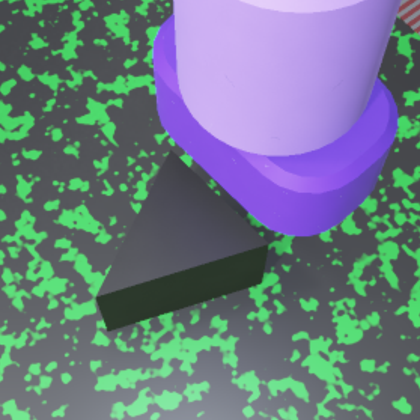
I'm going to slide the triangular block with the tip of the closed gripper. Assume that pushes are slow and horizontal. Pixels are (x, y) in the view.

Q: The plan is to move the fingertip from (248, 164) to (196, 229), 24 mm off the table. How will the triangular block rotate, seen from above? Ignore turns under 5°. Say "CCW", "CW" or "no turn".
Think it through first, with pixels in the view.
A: In the view, it goes mostly down.
The center of mass is at (180, 250).
The push's line passes through the center of mass.
Pushing down, through the center of mass, slides it with almost no turn.
Answer: no turn
